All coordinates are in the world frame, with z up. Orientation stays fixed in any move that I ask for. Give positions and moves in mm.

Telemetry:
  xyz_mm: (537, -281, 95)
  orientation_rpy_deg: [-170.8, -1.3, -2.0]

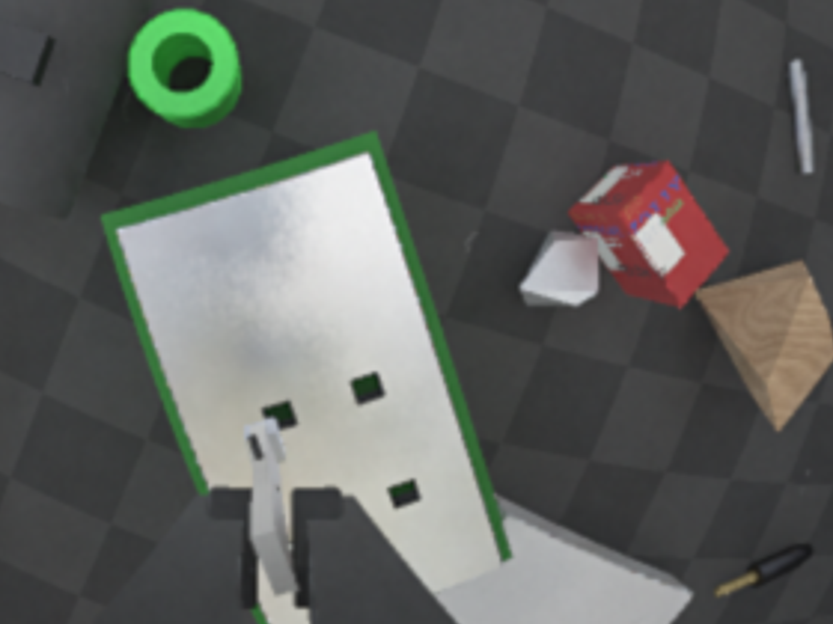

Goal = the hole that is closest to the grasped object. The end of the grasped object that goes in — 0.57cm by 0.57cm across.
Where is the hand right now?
(537, -281, 95)
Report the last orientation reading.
[-170.8, -1.3, -2.0]
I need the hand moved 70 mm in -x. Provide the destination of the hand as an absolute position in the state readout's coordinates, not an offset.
(467, -281, 95)
